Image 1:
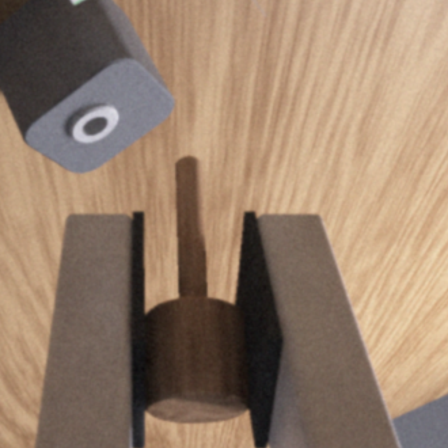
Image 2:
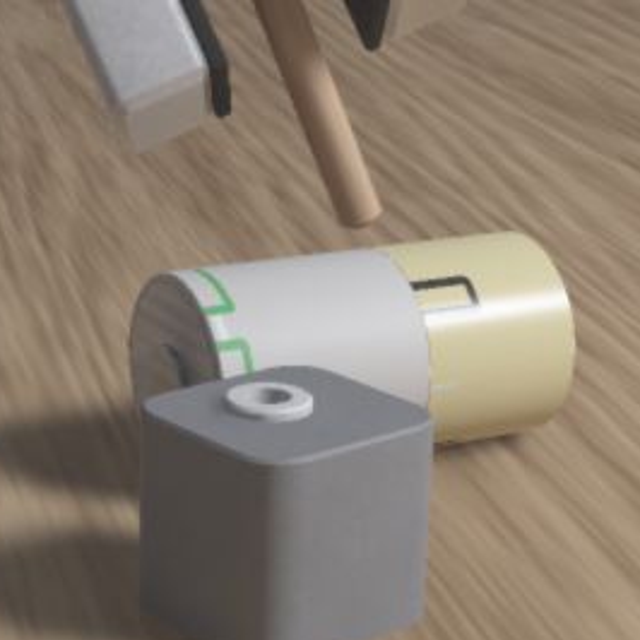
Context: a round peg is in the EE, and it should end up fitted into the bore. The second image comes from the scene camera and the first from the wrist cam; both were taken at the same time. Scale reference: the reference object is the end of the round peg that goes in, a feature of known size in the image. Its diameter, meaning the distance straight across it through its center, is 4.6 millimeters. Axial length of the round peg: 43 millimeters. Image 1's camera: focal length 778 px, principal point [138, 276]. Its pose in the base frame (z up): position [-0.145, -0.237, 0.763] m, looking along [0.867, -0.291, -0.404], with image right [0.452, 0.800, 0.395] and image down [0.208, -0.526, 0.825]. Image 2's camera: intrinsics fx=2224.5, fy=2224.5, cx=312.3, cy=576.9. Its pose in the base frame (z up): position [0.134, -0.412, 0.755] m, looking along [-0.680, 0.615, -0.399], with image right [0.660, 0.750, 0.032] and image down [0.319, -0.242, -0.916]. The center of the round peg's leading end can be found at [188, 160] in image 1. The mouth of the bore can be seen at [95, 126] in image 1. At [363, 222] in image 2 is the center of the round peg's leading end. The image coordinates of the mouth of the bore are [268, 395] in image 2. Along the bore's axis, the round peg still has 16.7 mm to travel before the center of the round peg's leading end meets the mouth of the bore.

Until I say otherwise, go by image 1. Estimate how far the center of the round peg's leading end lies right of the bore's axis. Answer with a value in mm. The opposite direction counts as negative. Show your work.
Leading end at [188, 160], bore at [95, 126]
Gap along the axis ≈ 16.7 mm
Pushed straight in, it lands at [149, 89]
Its miss has a component of 65.1 px right
Scale that way ≈ 5.58 px/mm
Offset = 65.1 / 5.58 = 11.7 mm
So: 11.7

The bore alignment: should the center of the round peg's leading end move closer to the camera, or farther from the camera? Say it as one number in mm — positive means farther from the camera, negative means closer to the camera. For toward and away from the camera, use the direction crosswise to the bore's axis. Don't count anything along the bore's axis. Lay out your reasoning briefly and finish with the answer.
Image 1: leading end at [188, 160], bore at [95, 126]
Image 2: leading end at [363, 222], bore at [268, 395]
Let g be the gap along the axis, d the offset away from image 1's camera, and s the offset to the right in image 1
s ≈ 11.7 mm
In image 1 it looks 12.1 mm out along the axis: 0.82 g + 0.57 d - 0.03 s = 12.1
In image 2 it looks 18.1 mm out along the axis: 0.95 g - 0.29 d + 0.15 s = 18.1
Solving: g = 16.6 mm, d = -2.0 mm
So: 2.0

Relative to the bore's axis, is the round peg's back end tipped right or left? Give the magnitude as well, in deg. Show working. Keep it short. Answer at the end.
Leading end at [188, 160]
30 mm back along its center line: [194, 325]
If it were straight, that would be at [270, 309]
The difference has a component of 75.0 px left
At about 6.55 px/mm, that's 75.0 / 6.55 = 11.5 mm
Its back end leans asin(11.5 / 30) = 23° that way, so its leading end points right
So: left, 23°
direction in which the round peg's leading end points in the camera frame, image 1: [0.00, -0.90, 0.43]
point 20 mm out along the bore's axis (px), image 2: [272, 205]
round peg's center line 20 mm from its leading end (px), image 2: [293, 43]
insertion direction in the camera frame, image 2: [-0.03, 0.92, 0.40]
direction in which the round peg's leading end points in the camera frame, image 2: [0.36, 0.82, 0.45]
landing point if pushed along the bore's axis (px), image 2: [356, 376]

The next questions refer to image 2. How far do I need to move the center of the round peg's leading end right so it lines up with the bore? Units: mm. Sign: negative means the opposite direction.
-9.2

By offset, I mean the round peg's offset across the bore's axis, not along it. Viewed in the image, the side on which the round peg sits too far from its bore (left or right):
Right
